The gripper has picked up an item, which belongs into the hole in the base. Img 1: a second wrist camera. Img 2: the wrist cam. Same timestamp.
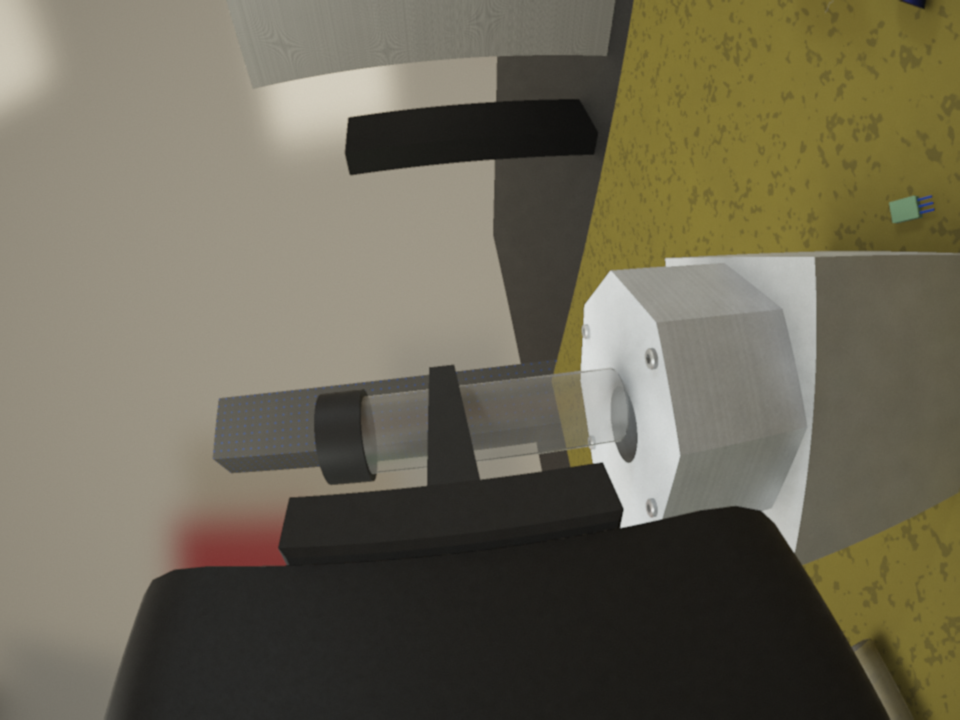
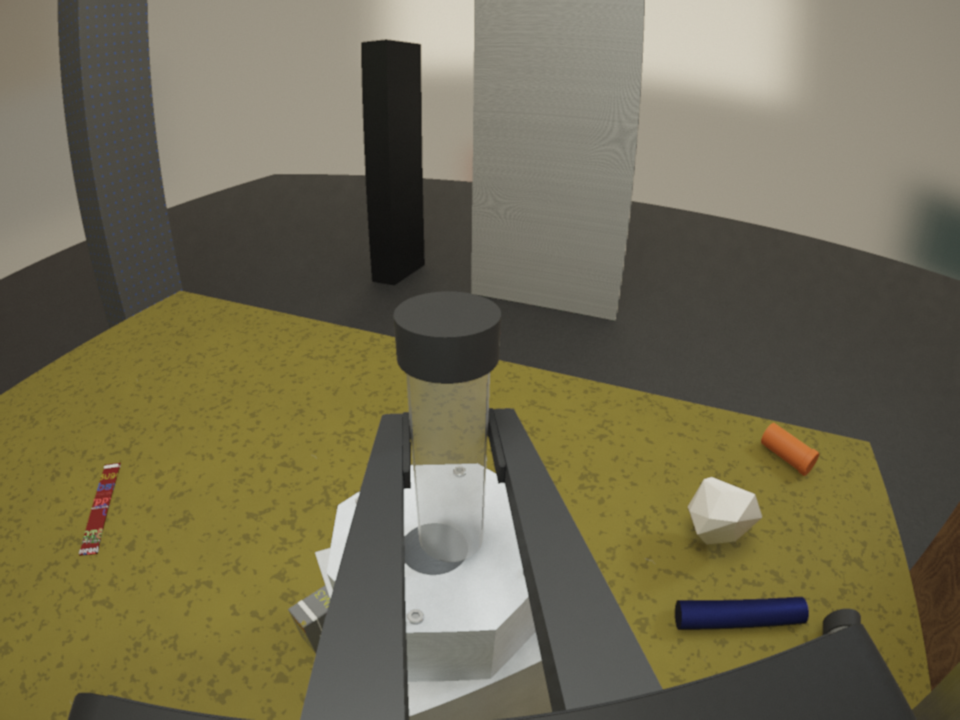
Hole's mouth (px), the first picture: (623, 424)
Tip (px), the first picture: (617, 404)
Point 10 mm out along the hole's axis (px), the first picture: (593, 429)
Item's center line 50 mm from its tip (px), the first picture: (455, 425)
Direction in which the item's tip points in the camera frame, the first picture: [0.99, -0.12, 0.05]
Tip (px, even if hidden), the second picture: (451, 538)
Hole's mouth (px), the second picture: (433, 548)
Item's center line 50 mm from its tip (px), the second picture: (449, 431)
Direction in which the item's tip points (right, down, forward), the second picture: [-0.01, 0.87, 0.50]
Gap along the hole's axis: 2 mm
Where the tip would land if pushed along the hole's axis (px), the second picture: (451, 541)
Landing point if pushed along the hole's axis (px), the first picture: (622, 403)
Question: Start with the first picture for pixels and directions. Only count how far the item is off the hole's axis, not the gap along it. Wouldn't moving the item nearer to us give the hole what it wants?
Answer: No
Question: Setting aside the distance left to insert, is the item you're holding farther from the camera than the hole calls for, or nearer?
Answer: Nearer
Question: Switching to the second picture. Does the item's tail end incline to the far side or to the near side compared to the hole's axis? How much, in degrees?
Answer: 0°
